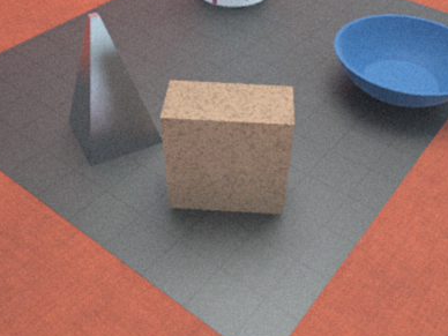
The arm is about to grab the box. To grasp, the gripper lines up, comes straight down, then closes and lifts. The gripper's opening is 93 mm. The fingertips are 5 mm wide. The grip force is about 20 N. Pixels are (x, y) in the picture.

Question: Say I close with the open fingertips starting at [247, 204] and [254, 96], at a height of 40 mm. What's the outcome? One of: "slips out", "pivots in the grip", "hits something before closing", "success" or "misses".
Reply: success
